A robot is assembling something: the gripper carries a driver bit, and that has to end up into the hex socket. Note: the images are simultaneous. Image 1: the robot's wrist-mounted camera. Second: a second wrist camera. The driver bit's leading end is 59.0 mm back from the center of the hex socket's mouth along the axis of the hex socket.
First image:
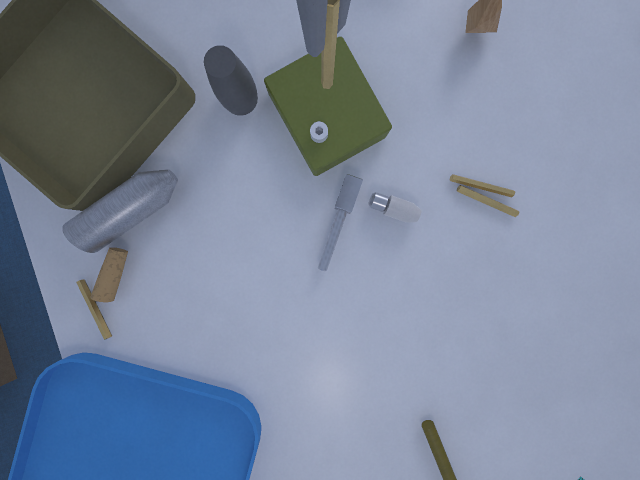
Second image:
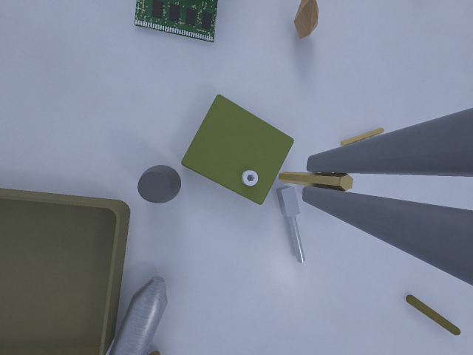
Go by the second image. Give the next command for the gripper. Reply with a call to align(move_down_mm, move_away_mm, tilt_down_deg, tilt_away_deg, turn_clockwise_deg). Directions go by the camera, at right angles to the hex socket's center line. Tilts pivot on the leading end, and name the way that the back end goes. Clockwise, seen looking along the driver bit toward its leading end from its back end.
align(3.4, -2.7, 0, 0, 20)
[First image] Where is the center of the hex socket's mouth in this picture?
(319, 130)
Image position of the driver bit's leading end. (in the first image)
(327, 84)
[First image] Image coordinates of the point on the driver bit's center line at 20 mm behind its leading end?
(328, 58)
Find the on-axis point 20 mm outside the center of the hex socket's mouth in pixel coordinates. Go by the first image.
(318, 118)
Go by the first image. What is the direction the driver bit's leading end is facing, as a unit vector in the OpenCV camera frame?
[0.00, 0.00, 1.00]
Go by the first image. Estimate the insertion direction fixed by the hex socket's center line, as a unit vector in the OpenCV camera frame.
[0.00, 0.00, 1.00]
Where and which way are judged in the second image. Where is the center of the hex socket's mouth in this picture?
(250, 178)
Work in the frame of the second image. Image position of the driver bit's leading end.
(282, 176)
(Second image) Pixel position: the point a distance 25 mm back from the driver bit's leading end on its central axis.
(305, 178)
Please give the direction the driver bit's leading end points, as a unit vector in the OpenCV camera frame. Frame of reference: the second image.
[-0.19, -0.04, 0.98]
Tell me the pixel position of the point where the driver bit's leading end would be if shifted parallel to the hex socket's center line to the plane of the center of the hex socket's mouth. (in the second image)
(254, 174)
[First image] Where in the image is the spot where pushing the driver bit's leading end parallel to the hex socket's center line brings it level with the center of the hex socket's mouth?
(324, 129)
